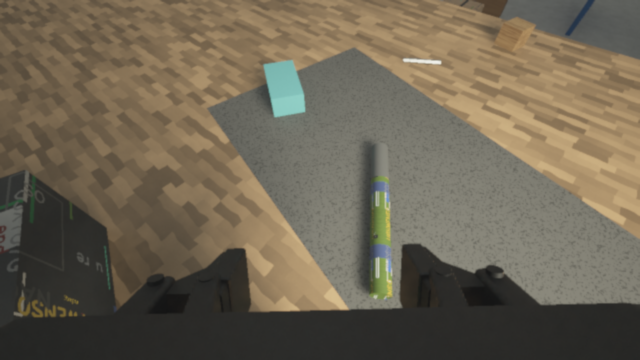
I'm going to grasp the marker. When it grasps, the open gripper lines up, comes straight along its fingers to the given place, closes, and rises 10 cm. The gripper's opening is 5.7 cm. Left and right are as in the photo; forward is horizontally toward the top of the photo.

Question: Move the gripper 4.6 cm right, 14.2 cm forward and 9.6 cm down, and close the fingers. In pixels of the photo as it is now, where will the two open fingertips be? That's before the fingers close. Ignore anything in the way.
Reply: (342, 156) and (403, 155)

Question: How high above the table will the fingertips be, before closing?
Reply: 1.4 cm

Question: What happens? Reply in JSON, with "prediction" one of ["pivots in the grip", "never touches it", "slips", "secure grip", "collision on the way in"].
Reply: {"prediction": "secure grip"}

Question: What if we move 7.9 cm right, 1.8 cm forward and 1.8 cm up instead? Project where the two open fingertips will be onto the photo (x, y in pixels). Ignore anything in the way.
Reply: (462, 209) and (622, 204)

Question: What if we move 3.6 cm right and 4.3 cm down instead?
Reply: (339, 303) and (454, 300)

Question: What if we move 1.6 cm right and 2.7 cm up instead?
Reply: (281, 249) and (472, 244)

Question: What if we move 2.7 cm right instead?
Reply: (320, 276) and (472, 272)

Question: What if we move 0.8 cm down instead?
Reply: (253, 283) and (395, 280)

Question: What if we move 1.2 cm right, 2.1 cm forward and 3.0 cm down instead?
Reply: (292, 253) and (405, 250)

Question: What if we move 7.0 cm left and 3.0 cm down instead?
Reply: (115, 298) and (236, 295)

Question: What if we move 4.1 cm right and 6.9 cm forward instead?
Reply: (346, 142) and (457, 138)
